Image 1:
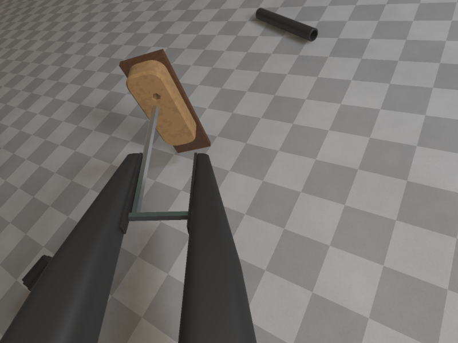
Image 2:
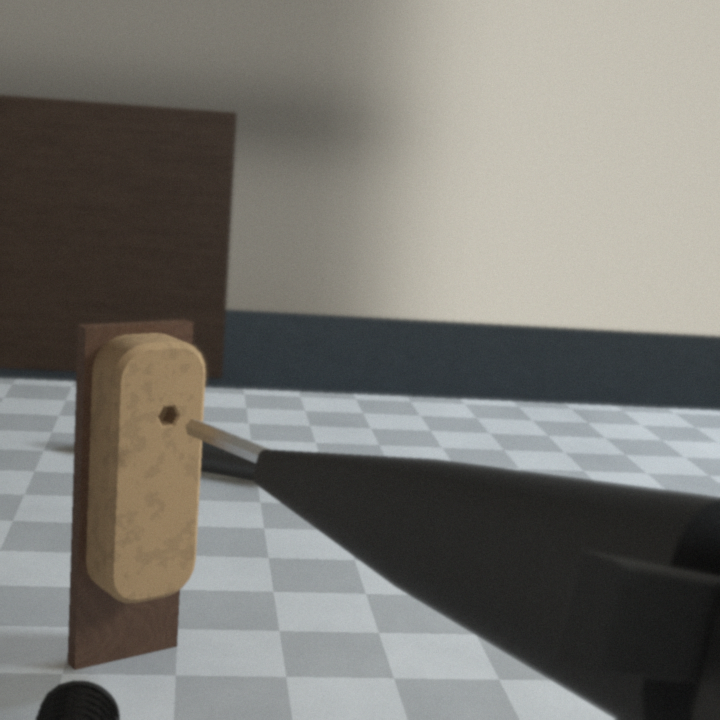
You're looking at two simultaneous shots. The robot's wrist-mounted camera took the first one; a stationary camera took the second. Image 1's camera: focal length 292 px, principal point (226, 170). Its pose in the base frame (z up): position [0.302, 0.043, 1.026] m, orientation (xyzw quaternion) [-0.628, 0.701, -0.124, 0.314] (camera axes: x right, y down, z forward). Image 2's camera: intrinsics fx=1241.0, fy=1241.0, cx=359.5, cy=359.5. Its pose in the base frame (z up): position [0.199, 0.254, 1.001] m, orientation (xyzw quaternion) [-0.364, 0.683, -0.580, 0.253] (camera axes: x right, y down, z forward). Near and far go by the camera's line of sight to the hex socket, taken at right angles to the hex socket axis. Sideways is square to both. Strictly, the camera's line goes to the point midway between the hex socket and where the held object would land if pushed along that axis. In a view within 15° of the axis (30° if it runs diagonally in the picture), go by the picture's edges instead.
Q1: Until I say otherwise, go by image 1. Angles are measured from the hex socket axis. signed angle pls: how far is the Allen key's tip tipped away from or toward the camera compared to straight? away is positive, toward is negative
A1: +2°

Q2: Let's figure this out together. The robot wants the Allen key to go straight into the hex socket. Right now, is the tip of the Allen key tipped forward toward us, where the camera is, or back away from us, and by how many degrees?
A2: Back away from us, 2 degrees.

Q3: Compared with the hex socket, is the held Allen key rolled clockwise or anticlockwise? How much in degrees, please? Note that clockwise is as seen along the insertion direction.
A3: 17° clockwise

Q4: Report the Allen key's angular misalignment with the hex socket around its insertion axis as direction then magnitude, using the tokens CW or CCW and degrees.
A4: CW 17

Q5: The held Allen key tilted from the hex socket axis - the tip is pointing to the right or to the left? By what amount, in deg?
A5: 0°

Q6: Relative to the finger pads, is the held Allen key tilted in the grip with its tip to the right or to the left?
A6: Left
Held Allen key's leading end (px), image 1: (155, 107)
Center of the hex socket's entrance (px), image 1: (156, 97)
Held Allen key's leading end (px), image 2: (192, 427)
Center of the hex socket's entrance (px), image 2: (168, 416)
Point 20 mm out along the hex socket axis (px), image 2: (213, 438)
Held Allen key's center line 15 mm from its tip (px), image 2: (228, 441)
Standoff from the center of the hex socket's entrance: 0.0094 m
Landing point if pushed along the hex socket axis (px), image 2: (171, 417)
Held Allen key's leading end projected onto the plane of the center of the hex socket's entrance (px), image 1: (157, 97)
